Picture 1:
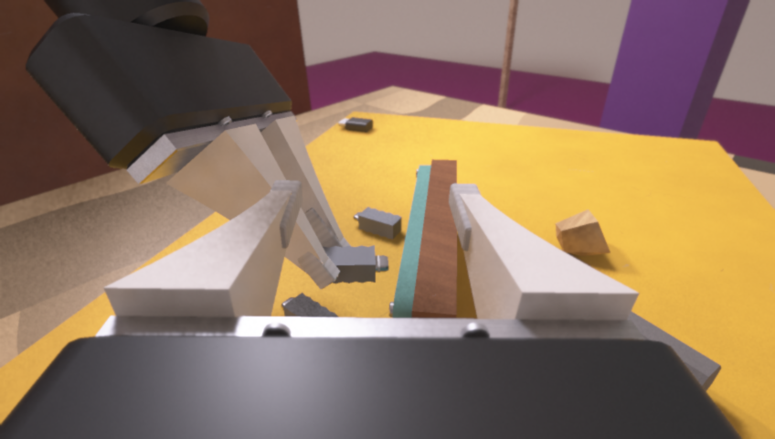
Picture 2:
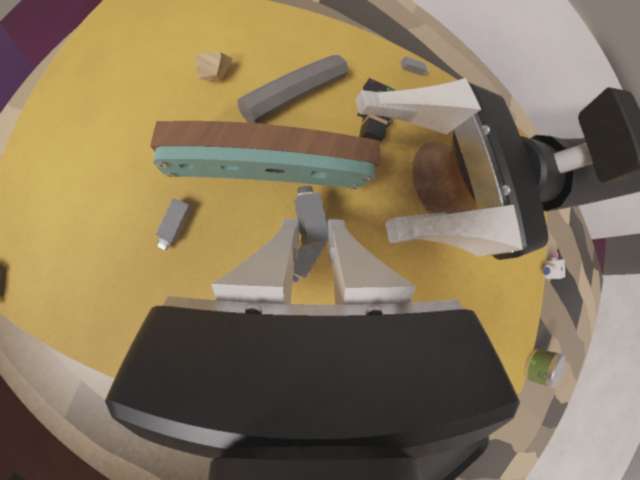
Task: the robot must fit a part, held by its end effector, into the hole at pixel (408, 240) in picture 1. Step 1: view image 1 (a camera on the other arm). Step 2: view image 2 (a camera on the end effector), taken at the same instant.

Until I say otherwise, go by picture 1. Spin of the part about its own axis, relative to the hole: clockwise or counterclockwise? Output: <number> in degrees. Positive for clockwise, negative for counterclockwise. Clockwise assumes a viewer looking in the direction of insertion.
5
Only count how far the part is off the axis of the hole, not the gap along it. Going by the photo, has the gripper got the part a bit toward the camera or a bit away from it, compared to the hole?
A bit toward the camera, 12.2 mm.
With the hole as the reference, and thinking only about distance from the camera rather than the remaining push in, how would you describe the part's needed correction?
Further from the camera
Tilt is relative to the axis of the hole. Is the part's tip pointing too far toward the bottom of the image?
No
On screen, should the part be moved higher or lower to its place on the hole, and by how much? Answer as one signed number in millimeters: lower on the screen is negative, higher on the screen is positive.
+10.8 mm
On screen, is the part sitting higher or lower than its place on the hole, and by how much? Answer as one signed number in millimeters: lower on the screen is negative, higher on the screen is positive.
-10.8 mm
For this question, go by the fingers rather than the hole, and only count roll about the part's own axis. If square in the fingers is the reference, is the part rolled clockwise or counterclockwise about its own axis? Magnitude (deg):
19 degrees clockwise
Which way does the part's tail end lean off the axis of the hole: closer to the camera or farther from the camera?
closer
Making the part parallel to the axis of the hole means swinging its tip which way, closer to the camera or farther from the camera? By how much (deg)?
11 degrees closer
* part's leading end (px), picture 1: (388, 263)
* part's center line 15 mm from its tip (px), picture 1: (352, 264)
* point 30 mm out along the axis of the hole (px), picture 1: (344, 236)
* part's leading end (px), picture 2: (304, 186)
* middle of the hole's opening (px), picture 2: (275, 170)
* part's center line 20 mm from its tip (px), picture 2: (312, 223)
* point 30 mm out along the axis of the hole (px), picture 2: (272, 227)
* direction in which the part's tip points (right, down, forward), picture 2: [-0.20, -0.98, 0.09]
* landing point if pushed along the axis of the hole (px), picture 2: (304, 174)
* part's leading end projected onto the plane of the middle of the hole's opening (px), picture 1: (404, 264)
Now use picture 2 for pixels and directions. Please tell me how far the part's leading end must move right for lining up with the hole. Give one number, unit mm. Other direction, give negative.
-15.9
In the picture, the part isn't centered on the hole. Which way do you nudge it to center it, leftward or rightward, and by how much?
Leftward, 15.9 mm
